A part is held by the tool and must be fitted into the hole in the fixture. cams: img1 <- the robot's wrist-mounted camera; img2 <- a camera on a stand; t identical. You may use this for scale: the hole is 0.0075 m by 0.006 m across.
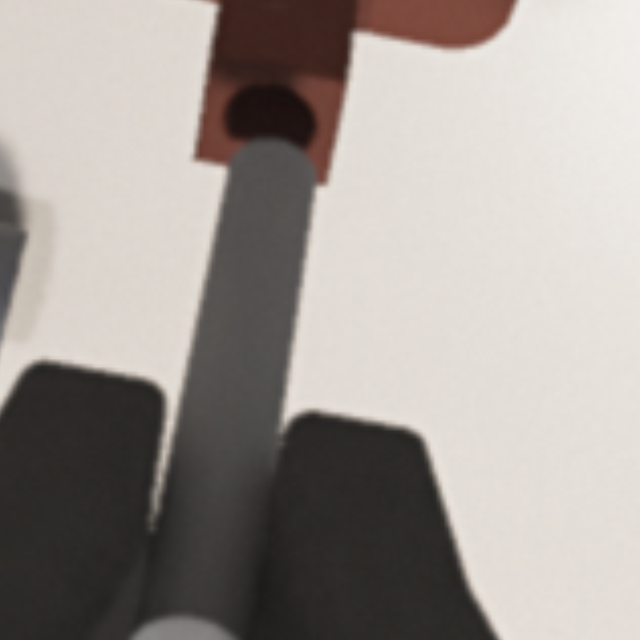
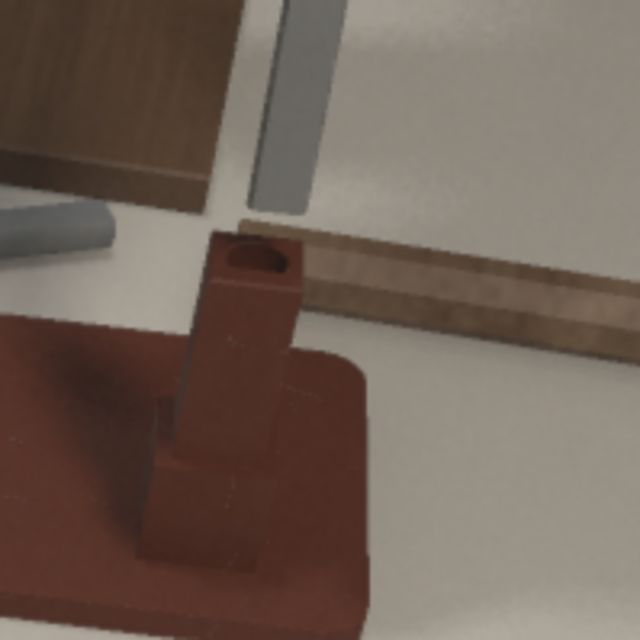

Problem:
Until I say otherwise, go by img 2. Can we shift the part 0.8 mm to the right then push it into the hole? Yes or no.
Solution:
No. That move goes the wrong way. Tilt the part's tail end 2° to the right and 9° toward the viewer, pivoting on its tip. Shift the part 0.8 mm to the left. Then slide it straight in.
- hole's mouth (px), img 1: [269, 123]
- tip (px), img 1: [271, 180]
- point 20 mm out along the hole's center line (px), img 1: [245, 284]
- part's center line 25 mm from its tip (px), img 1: [241, 353]
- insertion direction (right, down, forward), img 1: [0.00, -0.75, 0.66]
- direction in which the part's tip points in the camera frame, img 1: [-0.02, -0.64, 0.77]
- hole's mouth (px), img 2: [257, 258]
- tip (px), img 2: [276, 206]
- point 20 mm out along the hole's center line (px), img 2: [291, 107]
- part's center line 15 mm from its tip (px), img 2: [300, 81]
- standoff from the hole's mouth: 7.2 mm
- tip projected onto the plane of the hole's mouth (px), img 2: [264, 259]
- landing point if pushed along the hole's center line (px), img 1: [279, 124]
